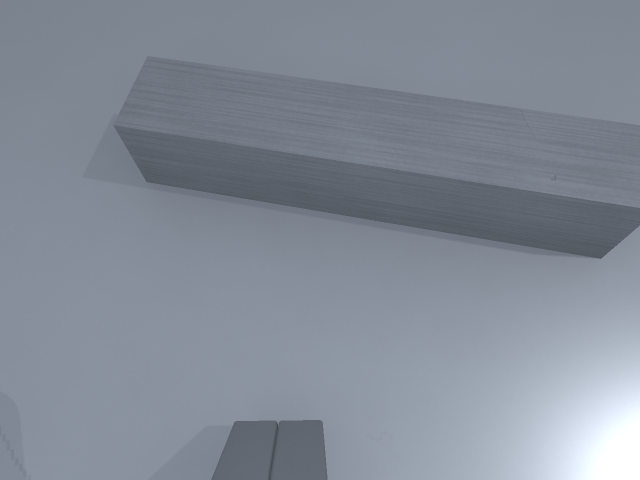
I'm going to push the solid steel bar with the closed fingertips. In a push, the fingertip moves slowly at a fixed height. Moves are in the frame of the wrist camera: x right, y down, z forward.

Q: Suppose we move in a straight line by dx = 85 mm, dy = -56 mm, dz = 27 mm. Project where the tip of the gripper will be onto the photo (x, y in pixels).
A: (616, 196)

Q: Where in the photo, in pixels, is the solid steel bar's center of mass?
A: (372, 156)

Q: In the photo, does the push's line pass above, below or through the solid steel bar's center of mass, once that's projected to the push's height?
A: Below it

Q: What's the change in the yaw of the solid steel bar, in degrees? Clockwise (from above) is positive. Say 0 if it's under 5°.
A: -15
